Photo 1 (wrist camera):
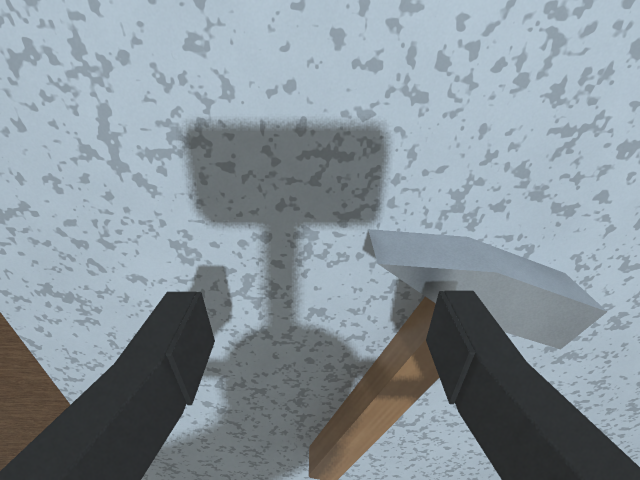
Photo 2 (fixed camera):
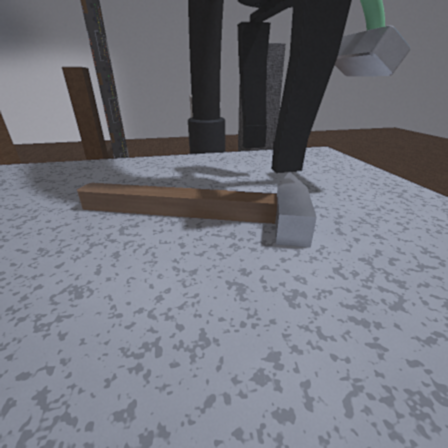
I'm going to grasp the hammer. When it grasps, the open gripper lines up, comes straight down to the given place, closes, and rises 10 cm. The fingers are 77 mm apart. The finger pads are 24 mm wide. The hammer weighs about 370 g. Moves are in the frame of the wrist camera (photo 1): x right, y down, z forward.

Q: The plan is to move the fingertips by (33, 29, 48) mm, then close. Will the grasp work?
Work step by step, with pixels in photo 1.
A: Open fingertips: (309, 350) and (461, 349)
Their height above the table: 8 mm
Way in: clear.
The fingers overlap it by 10 mm from their tips.
Width at the pads: 41 mm
Once gripped, the pads press on it head-on.
Weight: about 370 g
Center of mass: (476, 303), 38 mm horizontally from the middle of where it's gripped
The pads can hold that.
Answer: Yes.
